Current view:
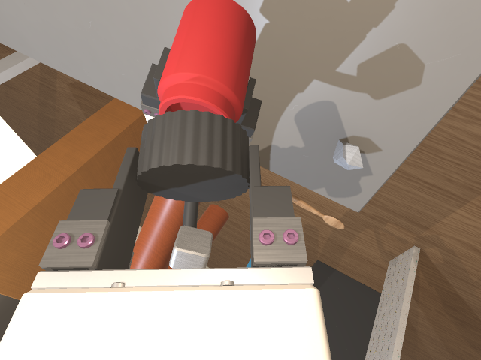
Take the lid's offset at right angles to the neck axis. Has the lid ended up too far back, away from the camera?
No
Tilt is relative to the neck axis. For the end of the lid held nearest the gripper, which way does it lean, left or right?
right
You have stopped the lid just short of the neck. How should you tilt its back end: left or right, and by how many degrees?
Left, 9.5°
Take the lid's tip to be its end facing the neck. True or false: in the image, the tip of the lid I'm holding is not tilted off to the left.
False
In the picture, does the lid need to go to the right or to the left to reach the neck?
It needs to go to the left.
